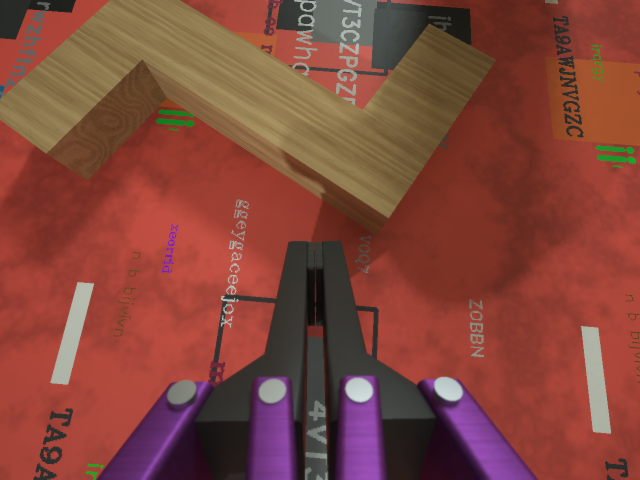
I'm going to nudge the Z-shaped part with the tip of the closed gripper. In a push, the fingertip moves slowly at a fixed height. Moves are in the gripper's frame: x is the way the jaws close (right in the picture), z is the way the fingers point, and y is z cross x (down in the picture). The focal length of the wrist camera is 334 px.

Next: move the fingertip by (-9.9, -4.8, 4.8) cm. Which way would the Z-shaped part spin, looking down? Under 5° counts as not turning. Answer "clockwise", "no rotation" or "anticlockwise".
clockwise
